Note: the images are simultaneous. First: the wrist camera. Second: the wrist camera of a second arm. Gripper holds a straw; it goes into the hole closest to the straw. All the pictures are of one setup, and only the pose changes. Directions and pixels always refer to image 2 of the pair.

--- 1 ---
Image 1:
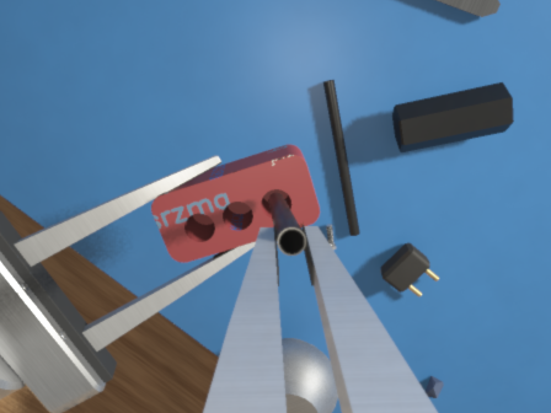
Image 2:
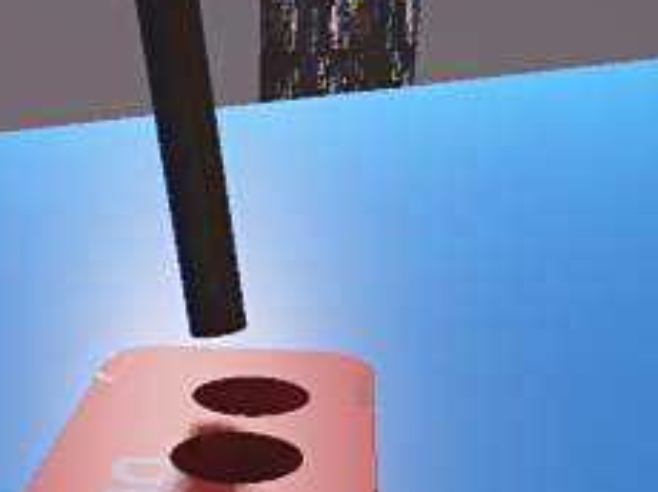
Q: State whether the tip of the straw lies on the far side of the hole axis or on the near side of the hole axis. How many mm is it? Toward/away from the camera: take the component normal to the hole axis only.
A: Far side, 1 mm

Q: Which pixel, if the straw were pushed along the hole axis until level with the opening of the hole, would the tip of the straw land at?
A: (218, 391)

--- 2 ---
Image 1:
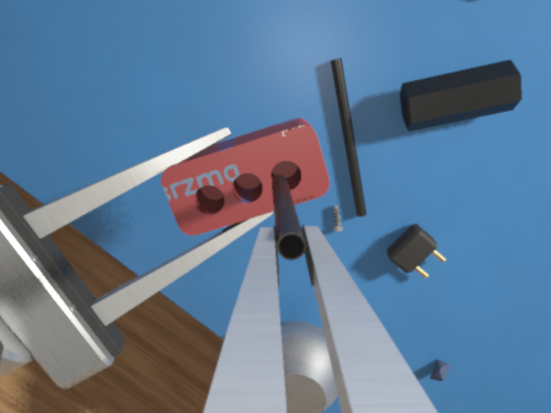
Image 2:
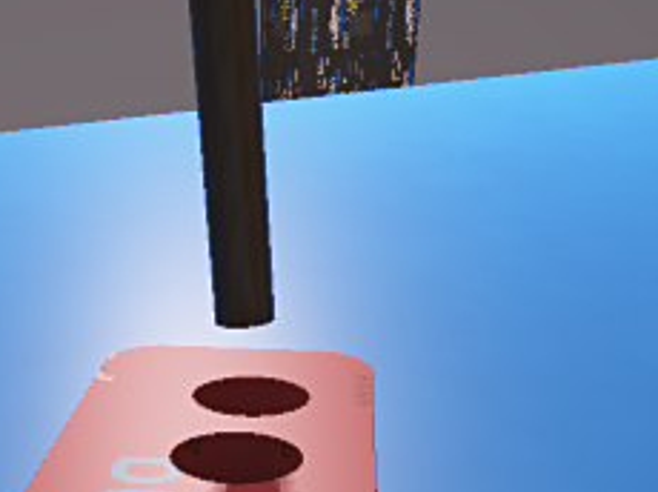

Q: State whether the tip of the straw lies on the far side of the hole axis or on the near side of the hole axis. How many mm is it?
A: Near side, 4 mm

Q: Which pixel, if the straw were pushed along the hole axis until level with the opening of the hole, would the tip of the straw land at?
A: (243, 405)

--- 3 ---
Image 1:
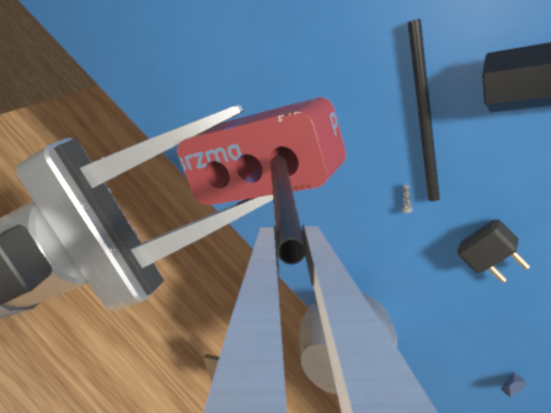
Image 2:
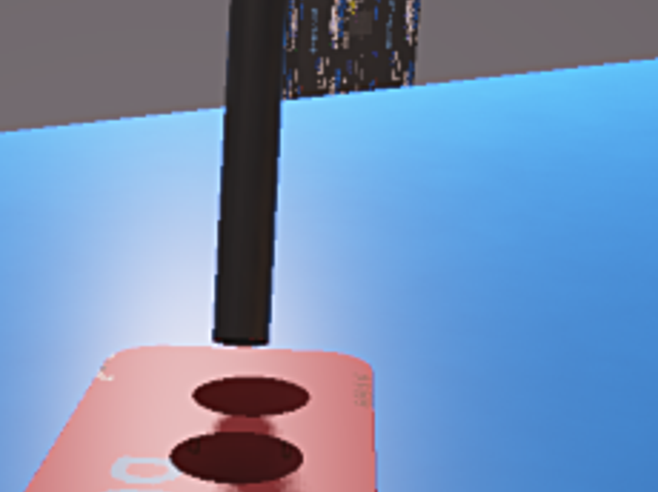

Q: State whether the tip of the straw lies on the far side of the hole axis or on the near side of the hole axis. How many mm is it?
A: Far side, 1 mm

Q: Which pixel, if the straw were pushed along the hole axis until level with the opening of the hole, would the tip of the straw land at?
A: (239, 393)

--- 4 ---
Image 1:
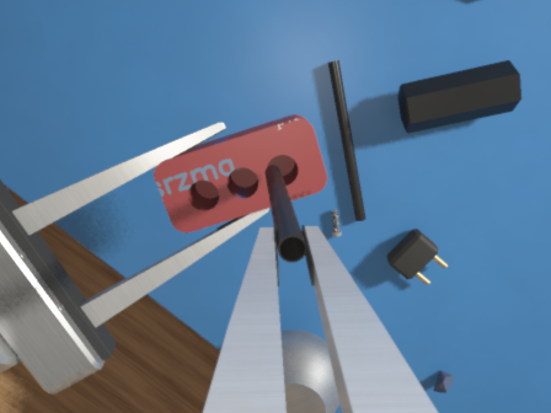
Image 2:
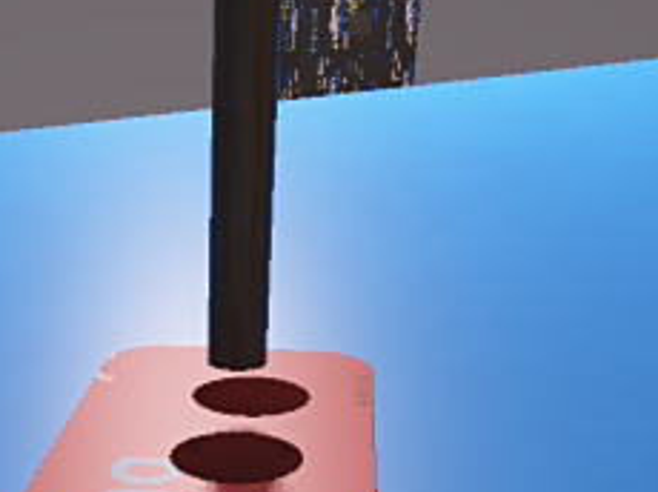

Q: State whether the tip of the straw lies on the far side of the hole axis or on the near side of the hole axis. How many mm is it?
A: Near side, 5 mm

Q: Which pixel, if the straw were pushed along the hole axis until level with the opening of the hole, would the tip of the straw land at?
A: (236, 407)

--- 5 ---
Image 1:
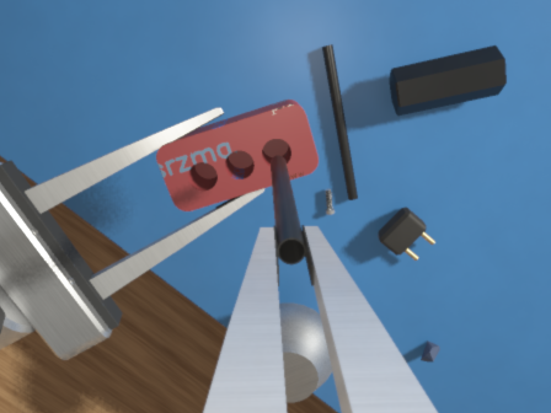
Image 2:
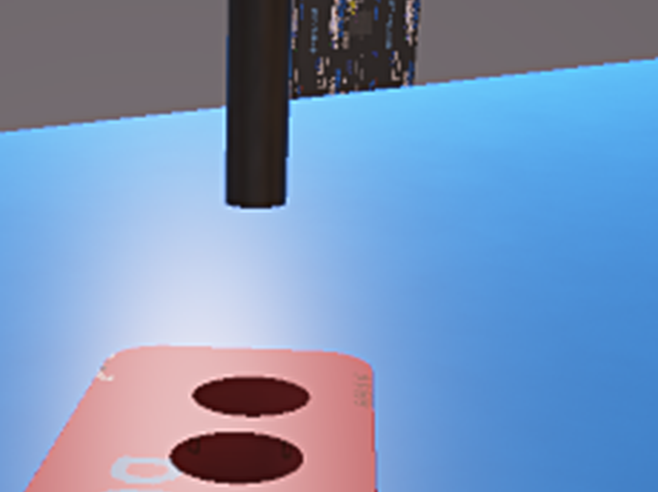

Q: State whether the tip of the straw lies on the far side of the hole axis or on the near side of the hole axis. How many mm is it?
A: 0 mm

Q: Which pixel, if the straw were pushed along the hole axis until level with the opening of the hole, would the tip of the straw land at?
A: (250, 395)

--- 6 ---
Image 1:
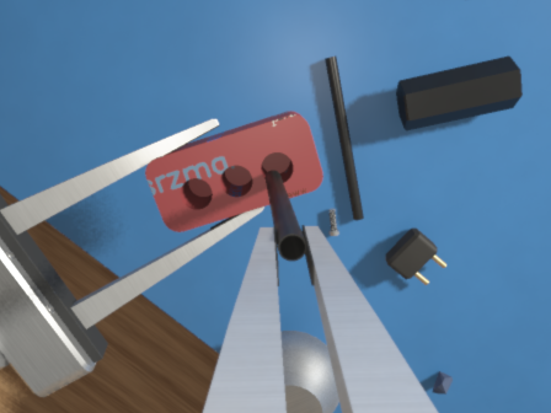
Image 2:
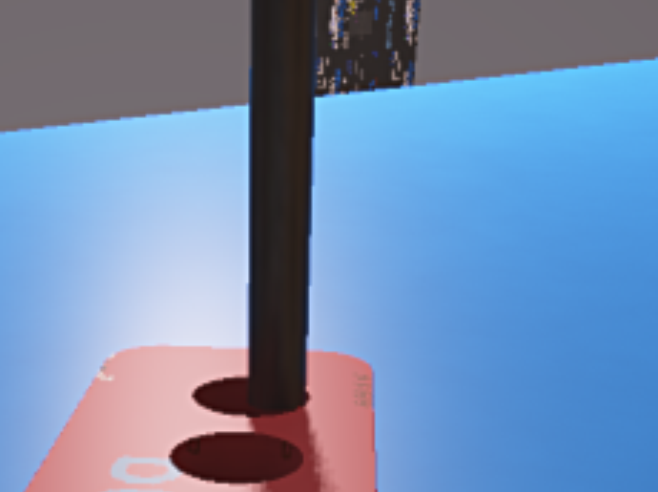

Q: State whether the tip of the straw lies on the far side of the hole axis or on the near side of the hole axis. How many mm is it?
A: Near side, 4 mm

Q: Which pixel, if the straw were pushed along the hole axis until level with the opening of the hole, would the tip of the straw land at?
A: (276, 405)
